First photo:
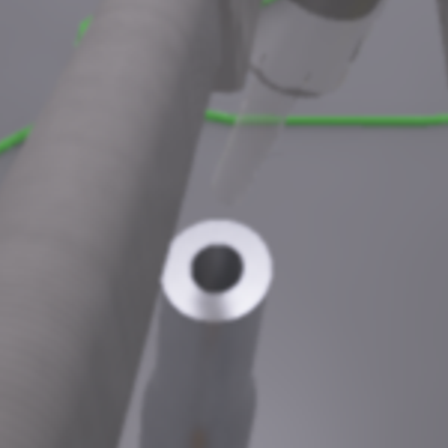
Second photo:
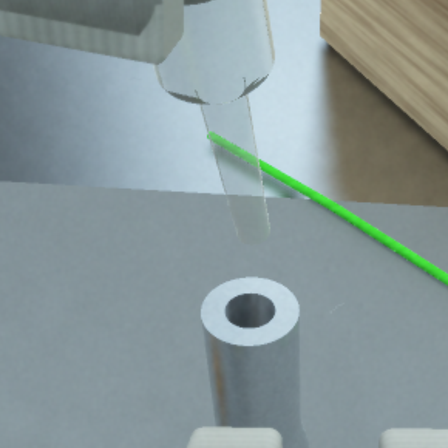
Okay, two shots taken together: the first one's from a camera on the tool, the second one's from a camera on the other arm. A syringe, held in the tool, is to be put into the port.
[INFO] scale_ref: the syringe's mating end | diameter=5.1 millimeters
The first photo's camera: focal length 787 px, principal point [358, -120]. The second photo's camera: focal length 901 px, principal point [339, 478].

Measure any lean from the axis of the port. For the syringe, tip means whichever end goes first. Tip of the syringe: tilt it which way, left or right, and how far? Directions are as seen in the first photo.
10.8° to the right

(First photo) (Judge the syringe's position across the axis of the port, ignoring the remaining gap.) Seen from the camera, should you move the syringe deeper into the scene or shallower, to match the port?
Shallower

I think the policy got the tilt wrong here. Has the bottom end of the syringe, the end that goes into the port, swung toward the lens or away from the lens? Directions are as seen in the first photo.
away

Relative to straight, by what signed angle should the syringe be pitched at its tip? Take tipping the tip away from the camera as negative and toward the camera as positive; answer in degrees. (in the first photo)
+4.5°

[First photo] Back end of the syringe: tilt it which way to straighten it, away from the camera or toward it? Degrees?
Away from the camera, 4.5°
